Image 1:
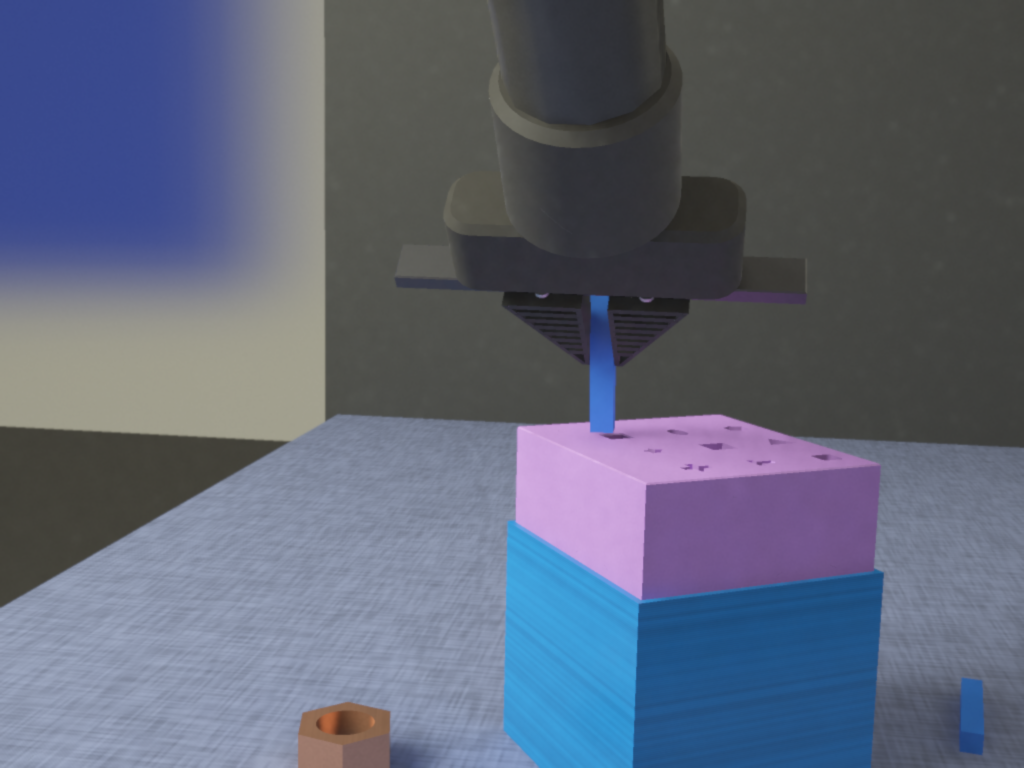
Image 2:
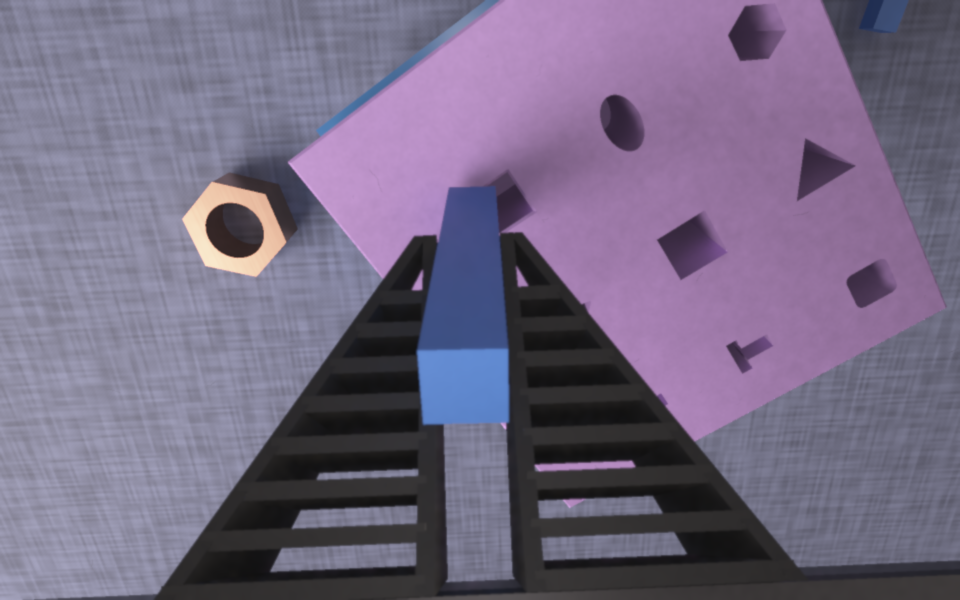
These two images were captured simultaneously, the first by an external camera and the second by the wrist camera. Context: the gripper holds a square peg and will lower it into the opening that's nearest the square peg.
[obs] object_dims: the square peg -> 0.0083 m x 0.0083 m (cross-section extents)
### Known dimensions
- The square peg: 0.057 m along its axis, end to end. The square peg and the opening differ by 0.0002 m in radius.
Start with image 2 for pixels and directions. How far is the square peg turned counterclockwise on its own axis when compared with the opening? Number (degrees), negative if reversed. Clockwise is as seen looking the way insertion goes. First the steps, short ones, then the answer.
Across its tip, its midline runs from [449, 209] to [495, 208]
Matched to the opening, that would run from [454, 221] to [491, 196]
So it's rolled about 33° clockwise
=> -33
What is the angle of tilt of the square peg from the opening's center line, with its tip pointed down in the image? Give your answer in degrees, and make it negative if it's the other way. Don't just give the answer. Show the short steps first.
Tip at [472, 209]
50 mm back along its center line: [466, 350]
If it were straight, that would be at [477, 334]
The difference has a component of 15.7 px down in the image
At about 8.55 px/mm, that's 15.7 / 8.55 = 1.8 mm
Its tail end leans asin(1.8 / 50) = 2° that way, so its tip points up in the image
=> -2
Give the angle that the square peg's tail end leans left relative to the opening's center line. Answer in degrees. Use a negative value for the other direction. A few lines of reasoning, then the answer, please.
Tip at [472, 209]
50 mm back along its center line: [466, 350]
If it were straight, that would be at [477, 334]
The difference has a component of 11.2 px left
At about 9.61 px/mm, that's 11.2 / 9.61 = 1.2 mm
Its tail end leans asin(1.2 / 50) = 1° that way, so its tip points right
=> 1
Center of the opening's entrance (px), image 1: [616, 436]
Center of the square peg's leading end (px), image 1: [602, 430]
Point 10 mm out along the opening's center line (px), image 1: [617, 408]
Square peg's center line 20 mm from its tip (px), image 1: [602, 375]
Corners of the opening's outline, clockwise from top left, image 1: [600, 434], [621, 433], [632, 437], [611, 439]
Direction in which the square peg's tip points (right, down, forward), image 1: [0.01, 0.98, 0.18]
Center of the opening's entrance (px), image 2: [500, 205]
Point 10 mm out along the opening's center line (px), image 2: [503, 220]
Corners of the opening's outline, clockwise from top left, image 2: [467, 199], [507, 172], [533, 211], [494, 237]
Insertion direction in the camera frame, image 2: [-0.02, -0.40, 0.92]
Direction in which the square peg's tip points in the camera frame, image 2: [0.00, -0.43, 0.90]
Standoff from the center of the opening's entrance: 2.0 mm
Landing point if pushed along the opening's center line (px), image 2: [472, 206]
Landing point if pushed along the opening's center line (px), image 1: [602, 435]
